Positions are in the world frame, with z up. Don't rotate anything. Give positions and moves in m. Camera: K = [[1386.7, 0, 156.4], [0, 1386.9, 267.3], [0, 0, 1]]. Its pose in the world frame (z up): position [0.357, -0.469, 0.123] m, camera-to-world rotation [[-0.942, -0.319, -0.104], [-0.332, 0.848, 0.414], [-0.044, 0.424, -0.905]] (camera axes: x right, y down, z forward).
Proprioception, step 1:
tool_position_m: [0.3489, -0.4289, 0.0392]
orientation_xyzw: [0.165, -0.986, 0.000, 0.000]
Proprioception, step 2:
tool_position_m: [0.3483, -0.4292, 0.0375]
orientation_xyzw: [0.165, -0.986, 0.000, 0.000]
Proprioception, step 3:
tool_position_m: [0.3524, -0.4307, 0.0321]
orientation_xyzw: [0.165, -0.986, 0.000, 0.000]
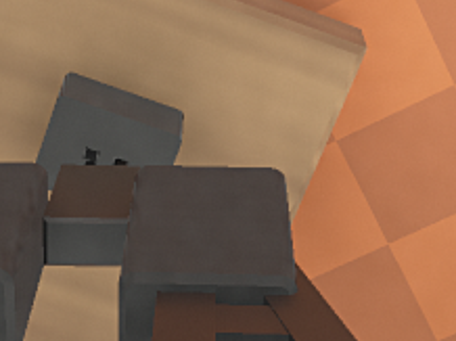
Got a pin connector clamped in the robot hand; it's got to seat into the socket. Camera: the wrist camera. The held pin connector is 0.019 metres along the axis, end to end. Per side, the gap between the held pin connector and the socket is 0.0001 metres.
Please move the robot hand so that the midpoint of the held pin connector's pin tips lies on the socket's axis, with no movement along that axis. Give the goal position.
[0.3524, -0.4297, 0.0321]

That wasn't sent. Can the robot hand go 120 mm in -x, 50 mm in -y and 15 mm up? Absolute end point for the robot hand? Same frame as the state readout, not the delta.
[0.2324, -0.4807, 0.0471]
